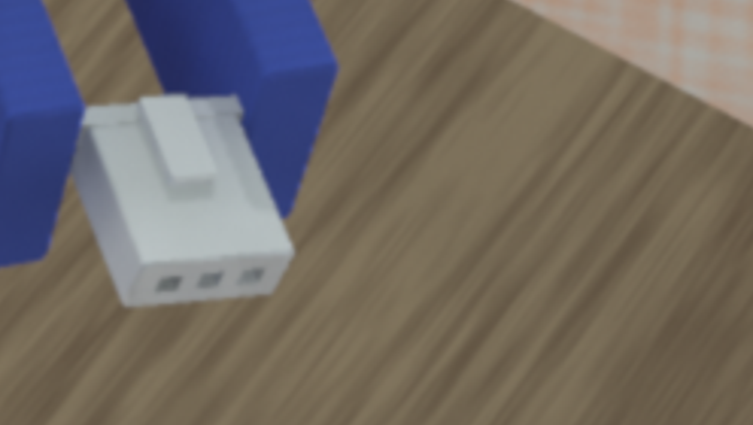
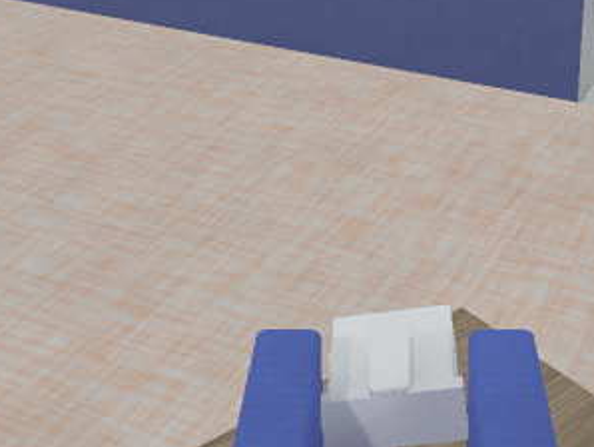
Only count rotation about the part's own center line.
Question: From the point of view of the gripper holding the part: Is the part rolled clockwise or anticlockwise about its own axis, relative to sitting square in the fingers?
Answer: anticlockwise
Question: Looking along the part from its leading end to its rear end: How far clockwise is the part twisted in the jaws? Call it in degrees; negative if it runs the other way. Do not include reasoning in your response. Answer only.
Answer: 7.7
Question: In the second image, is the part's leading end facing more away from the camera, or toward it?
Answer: away
